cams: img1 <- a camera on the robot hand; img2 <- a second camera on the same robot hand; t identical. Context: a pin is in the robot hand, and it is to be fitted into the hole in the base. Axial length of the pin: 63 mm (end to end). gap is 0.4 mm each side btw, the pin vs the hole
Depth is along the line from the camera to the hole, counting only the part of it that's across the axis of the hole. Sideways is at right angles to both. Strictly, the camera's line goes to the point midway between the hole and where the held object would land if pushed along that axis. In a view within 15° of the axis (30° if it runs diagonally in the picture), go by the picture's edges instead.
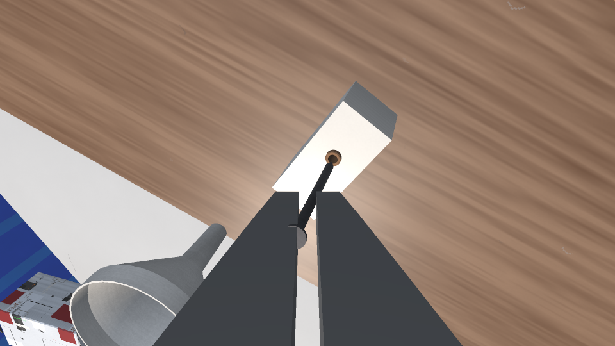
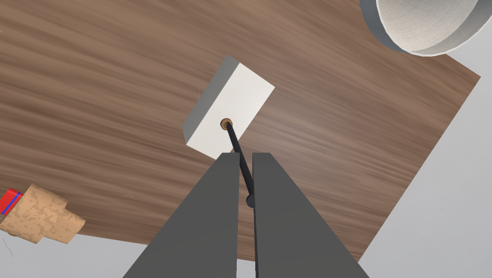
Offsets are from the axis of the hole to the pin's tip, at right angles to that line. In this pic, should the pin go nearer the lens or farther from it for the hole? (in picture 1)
Nearer

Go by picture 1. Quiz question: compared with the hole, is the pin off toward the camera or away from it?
Away from it

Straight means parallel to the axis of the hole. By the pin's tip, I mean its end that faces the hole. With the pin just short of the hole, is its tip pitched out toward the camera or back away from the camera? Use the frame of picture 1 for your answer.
Back away from the camera
